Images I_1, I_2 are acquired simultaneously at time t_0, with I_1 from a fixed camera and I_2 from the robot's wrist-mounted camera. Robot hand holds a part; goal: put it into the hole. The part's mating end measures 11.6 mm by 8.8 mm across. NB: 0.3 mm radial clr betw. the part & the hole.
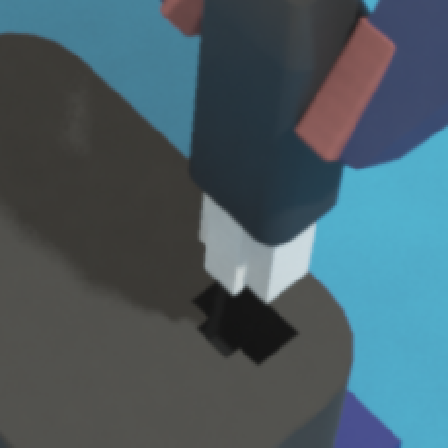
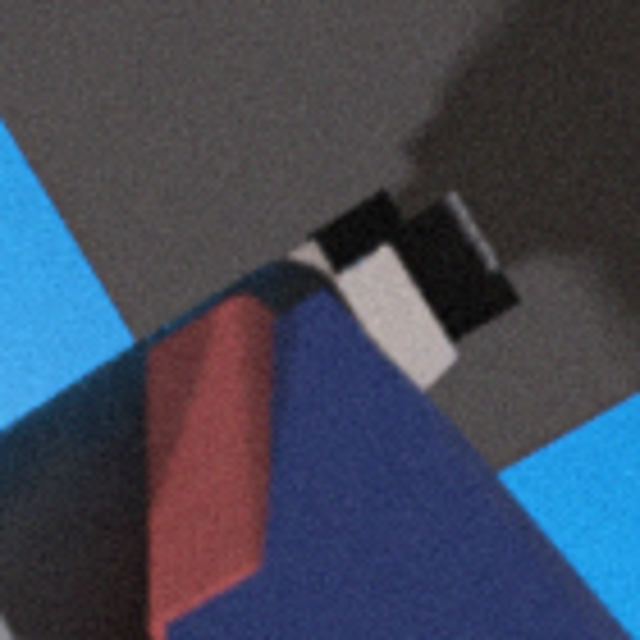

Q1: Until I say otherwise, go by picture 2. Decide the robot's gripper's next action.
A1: It's lined up and straight, so guide it straight in.
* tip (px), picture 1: x=252, y=256
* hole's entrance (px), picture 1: x=244, y=317
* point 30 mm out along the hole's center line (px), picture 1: x=263, y=181
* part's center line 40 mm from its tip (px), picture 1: x=281, y=49
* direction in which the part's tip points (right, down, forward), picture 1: [-0.01, 0.64, 0.77]
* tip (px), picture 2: x=332, y=354
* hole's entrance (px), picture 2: x=399, y=300
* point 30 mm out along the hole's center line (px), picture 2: x=241, y=432
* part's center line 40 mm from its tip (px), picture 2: x=54, y=589
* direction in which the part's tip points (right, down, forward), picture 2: [0.31, -0.06, 0.95]
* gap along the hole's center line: 14.2 mm
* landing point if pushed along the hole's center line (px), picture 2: x=398, y=299
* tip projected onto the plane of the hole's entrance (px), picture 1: x=244, y=317
